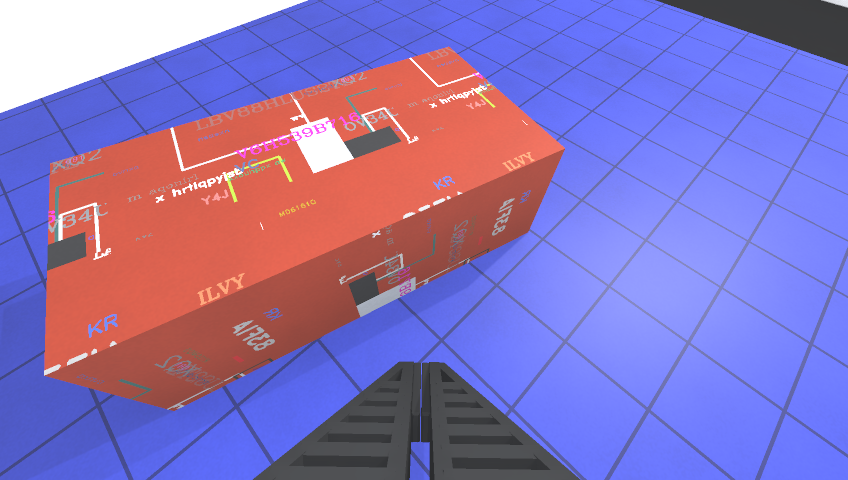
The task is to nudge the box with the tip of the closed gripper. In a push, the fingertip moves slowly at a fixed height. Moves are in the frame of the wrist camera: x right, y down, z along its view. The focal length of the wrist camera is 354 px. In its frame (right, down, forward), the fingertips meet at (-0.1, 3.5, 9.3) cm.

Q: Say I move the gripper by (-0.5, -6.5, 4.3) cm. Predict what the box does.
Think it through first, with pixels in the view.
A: The push goes from (421, 374) to (410, 164).
In the view, it goes mostly up.
The center of mass is at (330, 203). Projected to the push's height, it's at (336, 221).
The push's line passes right of the center of mass.
Pushing up, right of the center of mass, turns it counterclockwise.
Answer: It slides, and turns counterclockwise by about 35° (seen from above).
